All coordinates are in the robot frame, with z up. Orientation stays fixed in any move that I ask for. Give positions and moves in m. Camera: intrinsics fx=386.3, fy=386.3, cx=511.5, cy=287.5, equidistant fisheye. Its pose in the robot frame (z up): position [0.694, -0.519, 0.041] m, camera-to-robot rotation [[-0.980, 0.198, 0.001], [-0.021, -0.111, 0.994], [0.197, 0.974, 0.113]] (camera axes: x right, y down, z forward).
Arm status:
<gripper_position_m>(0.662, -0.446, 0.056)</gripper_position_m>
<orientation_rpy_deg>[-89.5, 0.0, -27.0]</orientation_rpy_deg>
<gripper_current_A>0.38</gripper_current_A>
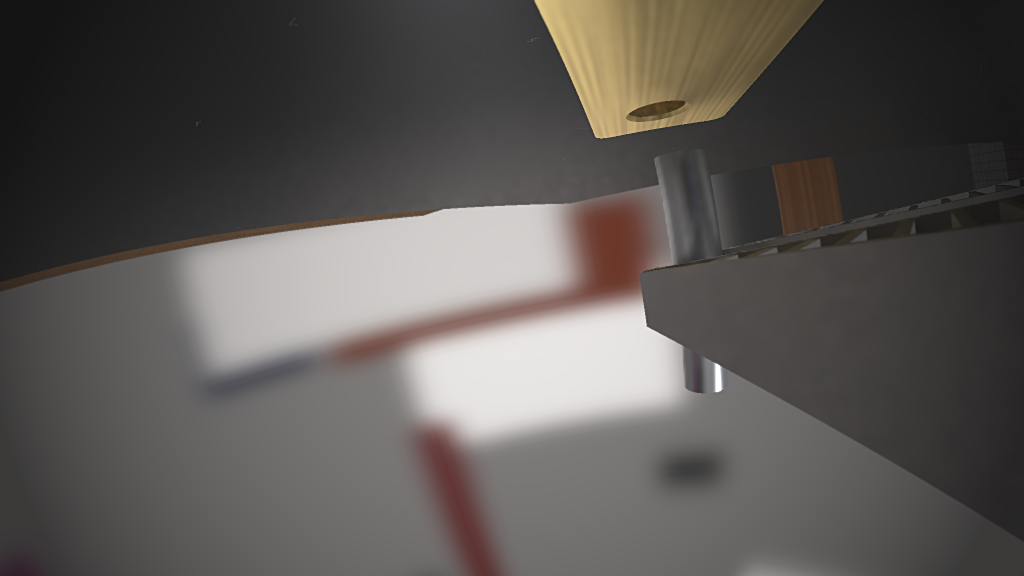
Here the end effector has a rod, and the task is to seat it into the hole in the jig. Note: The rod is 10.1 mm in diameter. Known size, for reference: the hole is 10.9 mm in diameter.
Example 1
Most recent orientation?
[-89.5, 0.0, -27.0]
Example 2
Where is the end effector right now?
(0.662, -0.446, 0.056)
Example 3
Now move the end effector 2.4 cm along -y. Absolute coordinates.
(0.662, -0.470, 0.056)
